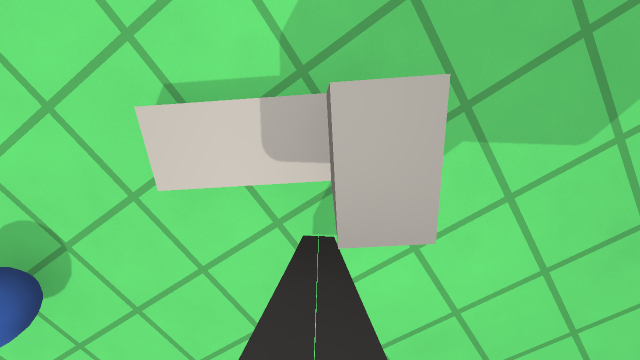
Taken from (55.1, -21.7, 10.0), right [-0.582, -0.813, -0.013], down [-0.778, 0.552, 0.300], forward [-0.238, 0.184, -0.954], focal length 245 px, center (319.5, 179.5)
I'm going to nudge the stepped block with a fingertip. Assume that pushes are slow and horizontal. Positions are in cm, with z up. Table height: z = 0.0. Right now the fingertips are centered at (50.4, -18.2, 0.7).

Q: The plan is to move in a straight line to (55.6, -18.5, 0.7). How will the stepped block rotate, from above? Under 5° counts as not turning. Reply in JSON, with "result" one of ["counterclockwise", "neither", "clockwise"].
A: {"result": "clockwise"}

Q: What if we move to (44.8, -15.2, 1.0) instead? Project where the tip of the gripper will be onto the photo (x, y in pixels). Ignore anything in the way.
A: (336, 358)

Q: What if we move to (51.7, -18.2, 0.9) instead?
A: (300, 225)
